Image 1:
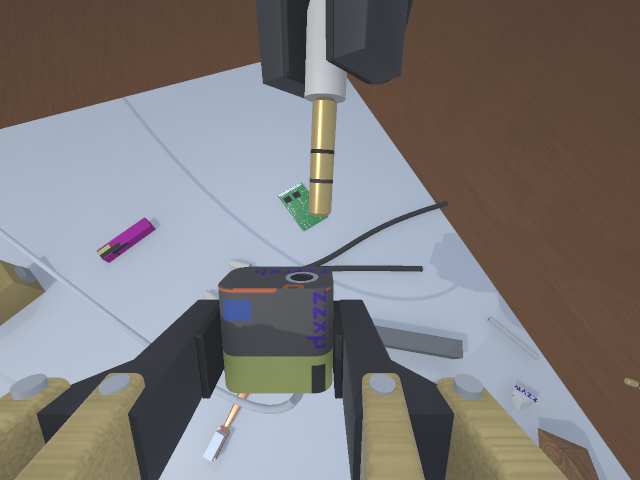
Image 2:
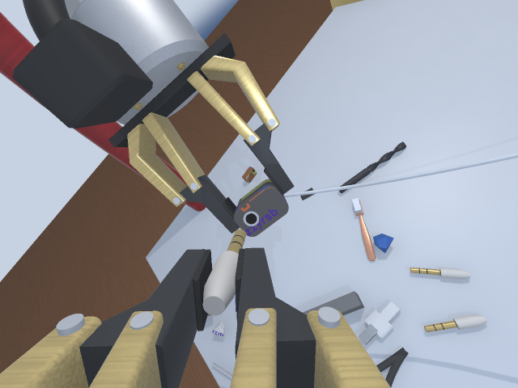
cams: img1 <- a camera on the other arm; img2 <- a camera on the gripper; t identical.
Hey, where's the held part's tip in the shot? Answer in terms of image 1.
(319, 215)
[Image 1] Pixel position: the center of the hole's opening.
(302, 277)
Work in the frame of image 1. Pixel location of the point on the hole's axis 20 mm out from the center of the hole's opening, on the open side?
(301, 210)
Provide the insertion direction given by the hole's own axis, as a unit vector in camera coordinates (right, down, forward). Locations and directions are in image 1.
[0.00, 0.98, 0.20]
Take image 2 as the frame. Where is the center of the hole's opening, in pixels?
(251, 218)
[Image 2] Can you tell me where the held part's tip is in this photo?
(240, 233)
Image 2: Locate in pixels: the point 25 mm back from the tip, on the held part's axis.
(232, 256)
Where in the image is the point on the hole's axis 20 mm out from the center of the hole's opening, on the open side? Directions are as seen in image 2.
(249, 231)
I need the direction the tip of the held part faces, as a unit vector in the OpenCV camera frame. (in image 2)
[0.07, -0.22, 0.97]
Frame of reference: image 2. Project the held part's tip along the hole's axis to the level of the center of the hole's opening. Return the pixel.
(243, 222)
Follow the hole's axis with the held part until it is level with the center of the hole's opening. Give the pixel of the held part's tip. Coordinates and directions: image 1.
(319, 278)
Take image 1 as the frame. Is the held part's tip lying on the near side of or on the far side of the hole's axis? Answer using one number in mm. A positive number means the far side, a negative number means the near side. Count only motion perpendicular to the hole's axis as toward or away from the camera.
-1.7
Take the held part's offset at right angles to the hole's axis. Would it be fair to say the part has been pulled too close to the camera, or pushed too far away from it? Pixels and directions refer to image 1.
pulled
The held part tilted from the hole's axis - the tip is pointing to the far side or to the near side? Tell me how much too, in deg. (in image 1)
2 deg to the far side
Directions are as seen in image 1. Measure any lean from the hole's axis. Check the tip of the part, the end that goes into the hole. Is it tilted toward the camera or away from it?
Away from it
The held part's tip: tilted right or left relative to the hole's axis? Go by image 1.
left
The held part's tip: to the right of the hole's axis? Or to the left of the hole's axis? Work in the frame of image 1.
right
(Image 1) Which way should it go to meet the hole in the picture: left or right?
Left
